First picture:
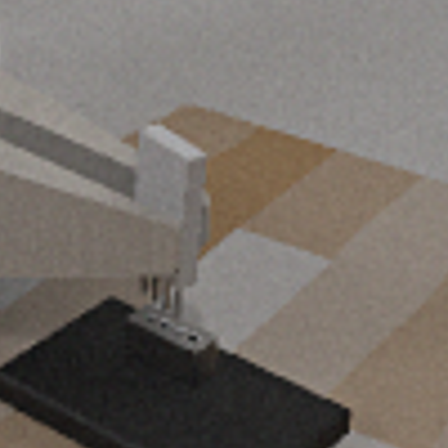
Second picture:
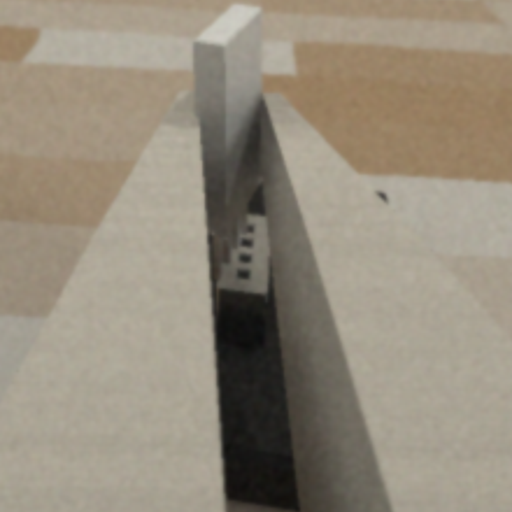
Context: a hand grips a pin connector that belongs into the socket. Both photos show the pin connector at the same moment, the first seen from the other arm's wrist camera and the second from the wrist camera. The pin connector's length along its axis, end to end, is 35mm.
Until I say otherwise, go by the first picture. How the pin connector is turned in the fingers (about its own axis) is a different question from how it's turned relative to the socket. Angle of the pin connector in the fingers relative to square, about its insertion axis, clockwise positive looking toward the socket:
+25°
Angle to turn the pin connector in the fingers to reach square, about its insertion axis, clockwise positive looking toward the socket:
-25°
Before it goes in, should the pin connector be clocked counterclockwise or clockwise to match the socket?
counterclockwise
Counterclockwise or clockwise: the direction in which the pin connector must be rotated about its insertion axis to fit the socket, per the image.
counterclockwise
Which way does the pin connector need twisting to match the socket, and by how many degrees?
Counterclockwise, 16°
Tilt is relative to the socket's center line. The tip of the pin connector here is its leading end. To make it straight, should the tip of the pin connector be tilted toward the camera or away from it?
The tip should be tilted 2° away from the camera.
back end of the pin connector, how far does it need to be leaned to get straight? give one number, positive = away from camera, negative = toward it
-2°
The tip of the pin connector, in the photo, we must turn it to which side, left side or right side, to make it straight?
right
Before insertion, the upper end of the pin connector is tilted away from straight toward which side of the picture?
Right
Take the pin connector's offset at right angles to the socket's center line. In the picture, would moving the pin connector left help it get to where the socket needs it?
No
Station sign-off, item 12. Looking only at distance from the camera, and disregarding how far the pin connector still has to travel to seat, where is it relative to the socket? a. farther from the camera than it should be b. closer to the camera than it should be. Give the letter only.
a
